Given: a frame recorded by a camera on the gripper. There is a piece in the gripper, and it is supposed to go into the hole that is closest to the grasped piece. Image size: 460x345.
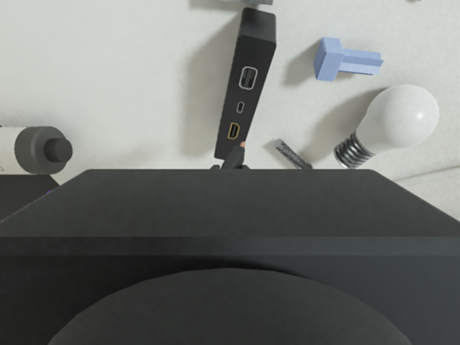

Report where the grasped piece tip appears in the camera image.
(243, 146)
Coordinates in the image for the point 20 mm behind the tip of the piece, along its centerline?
(230, 167)
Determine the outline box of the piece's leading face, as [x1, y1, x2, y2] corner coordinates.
[241, 141, 245, 151]
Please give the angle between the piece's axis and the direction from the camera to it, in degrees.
45°
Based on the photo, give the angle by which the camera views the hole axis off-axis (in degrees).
39°
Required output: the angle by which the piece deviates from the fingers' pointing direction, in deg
37°
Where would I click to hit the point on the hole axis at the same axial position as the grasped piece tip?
(236, 141)
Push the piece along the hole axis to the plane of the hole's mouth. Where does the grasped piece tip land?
(246, 112)
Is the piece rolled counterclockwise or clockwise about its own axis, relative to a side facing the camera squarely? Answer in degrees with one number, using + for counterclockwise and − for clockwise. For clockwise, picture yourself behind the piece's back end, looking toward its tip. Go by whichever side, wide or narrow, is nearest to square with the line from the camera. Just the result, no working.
19
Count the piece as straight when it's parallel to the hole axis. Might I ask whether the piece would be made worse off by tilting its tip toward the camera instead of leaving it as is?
No
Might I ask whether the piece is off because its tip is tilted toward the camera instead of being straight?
No
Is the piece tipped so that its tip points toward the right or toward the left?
Its tip points toward the right.
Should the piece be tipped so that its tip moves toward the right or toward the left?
Its tip should move toward the left.
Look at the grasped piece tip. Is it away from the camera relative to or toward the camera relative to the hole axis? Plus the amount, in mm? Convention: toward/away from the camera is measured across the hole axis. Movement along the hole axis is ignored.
Away, 3.7 mm
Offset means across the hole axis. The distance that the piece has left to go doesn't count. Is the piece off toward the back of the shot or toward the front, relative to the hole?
Toward the back
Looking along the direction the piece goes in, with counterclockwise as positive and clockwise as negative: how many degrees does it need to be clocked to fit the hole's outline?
-10°
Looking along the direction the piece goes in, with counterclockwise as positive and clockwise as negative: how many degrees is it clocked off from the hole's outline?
10°
